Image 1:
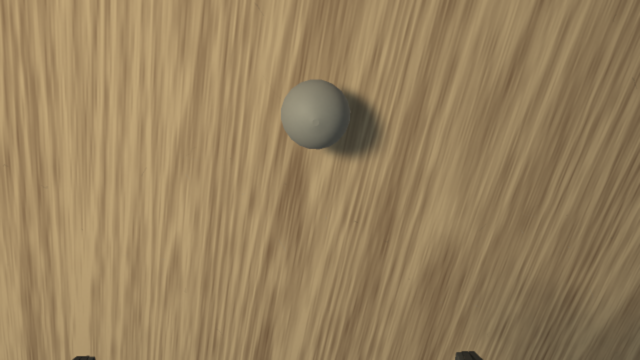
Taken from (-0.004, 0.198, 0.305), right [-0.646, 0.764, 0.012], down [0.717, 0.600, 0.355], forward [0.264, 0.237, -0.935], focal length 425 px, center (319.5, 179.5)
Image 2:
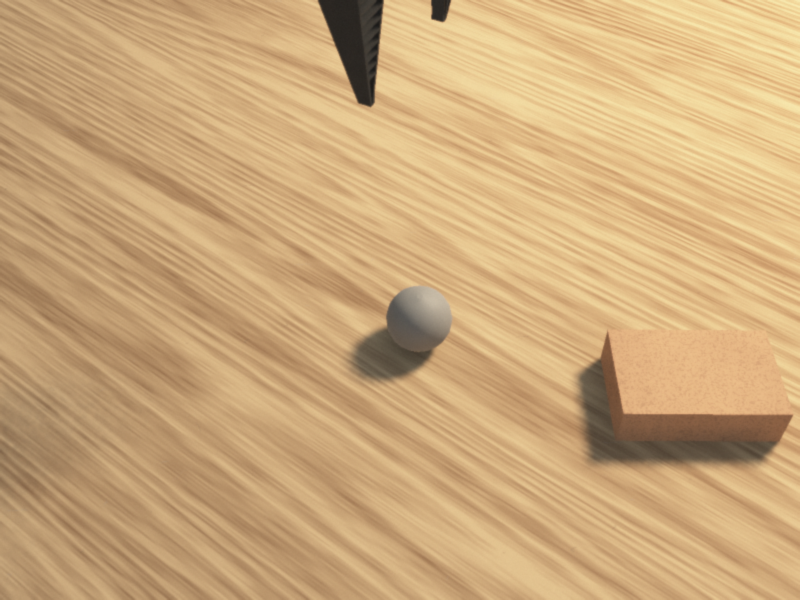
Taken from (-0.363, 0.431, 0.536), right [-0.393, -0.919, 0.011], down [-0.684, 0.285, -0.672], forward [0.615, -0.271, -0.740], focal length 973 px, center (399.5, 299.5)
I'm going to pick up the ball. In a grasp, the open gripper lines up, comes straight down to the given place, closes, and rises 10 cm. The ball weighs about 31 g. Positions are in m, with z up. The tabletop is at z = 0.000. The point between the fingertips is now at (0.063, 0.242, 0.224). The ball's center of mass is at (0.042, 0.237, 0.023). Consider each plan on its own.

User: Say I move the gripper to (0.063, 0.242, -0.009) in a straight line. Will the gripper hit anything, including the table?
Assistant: Yes.

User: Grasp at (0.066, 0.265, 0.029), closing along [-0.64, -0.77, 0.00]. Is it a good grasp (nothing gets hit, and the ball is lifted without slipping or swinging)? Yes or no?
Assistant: No

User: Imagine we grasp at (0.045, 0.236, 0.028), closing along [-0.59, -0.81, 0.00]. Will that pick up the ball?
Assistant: Yes.

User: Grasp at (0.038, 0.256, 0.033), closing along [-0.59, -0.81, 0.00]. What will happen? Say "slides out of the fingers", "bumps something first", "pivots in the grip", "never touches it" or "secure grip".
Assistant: slides out of the fingers

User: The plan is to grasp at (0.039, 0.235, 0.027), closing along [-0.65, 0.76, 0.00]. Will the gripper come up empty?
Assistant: No.

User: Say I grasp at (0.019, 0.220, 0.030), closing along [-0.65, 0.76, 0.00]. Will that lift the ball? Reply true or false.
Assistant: false
